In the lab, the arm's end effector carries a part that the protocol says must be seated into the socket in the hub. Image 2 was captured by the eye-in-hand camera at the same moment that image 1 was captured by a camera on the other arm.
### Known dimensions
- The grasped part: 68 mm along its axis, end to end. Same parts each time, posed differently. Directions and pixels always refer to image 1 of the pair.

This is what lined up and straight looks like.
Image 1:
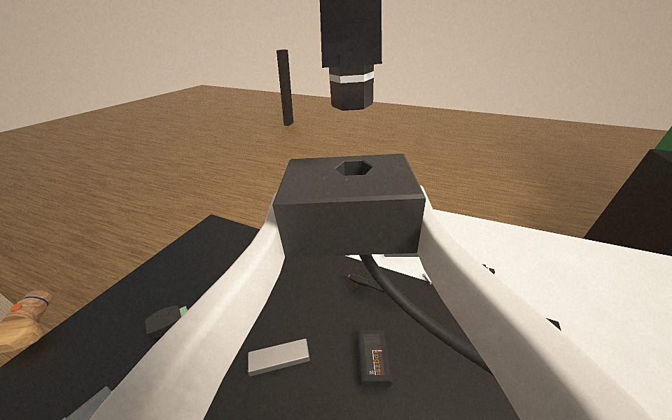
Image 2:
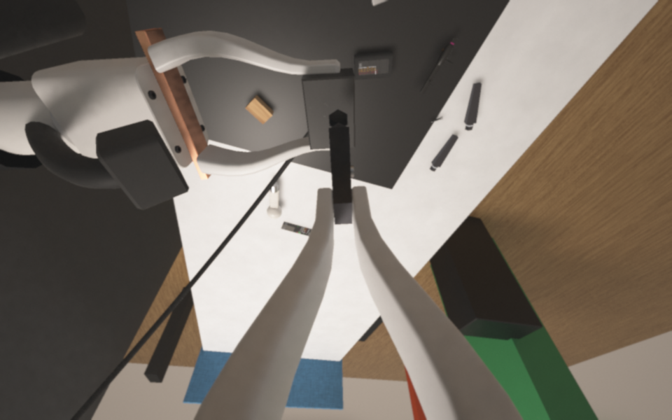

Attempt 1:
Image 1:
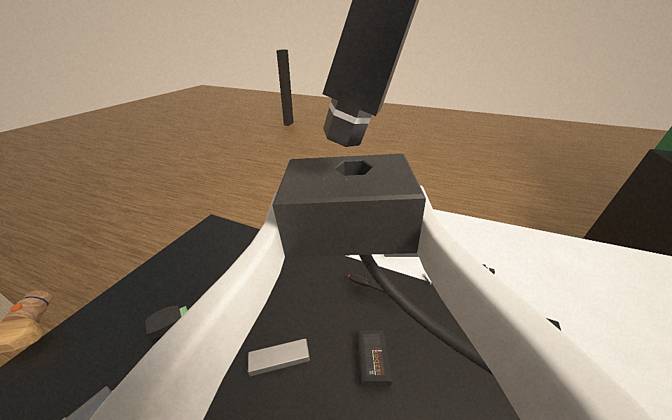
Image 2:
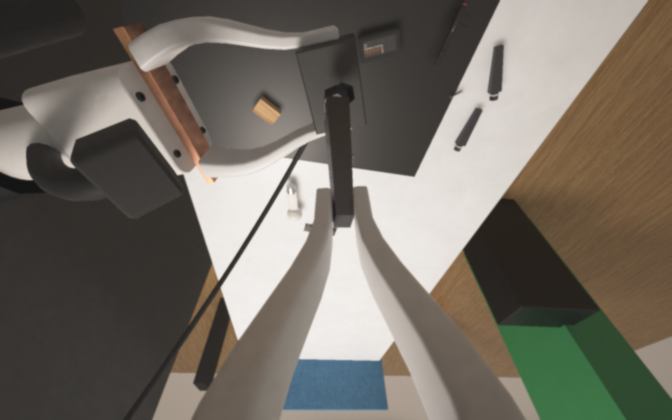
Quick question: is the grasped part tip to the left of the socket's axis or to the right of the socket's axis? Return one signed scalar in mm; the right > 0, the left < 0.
-4
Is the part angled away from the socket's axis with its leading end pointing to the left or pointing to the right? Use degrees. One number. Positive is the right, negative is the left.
-21
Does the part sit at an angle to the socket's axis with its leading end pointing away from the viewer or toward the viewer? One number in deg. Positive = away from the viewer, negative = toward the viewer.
+2
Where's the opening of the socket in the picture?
x=353, y=167

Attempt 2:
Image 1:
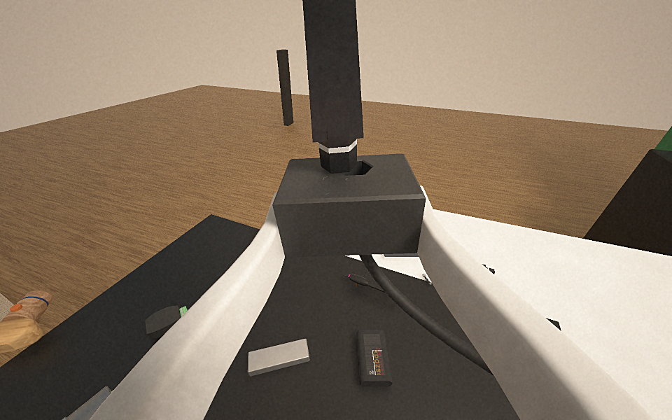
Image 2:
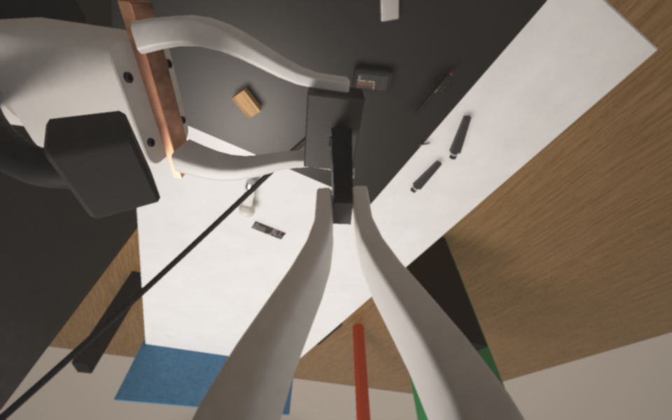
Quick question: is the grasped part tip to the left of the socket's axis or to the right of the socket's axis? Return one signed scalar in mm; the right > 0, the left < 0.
-5
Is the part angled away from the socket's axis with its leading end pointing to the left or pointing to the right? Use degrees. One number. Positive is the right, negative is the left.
0
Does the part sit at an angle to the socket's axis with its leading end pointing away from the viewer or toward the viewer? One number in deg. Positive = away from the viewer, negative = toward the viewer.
+1
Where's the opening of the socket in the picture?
x=353, y=167

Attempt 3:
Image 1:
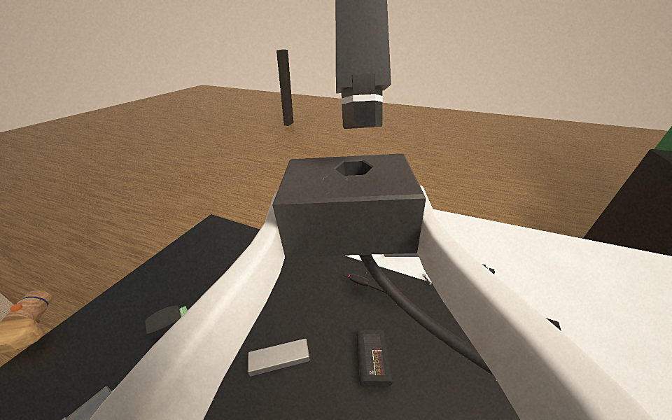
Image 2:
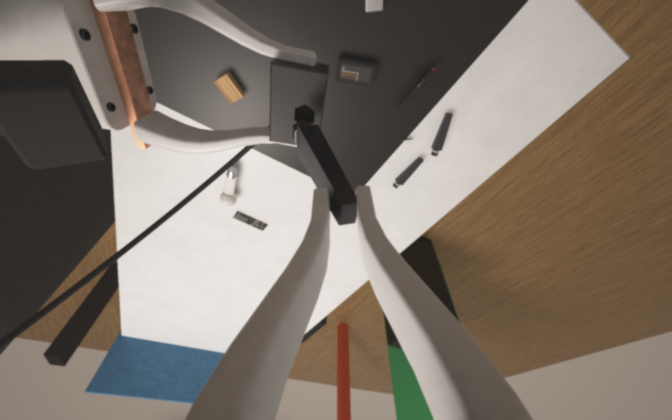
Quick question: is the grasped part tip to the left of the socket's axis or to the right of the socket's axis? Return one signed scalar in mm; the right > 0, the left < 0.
+3
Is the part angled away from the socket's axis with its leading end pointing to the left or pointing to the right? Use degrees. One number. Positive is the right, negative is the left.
+1
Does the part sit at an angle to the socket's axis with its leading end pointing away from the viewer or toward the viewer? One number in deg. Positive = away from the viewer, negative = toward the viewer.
-19
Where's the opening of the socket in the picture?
x=353, y=167
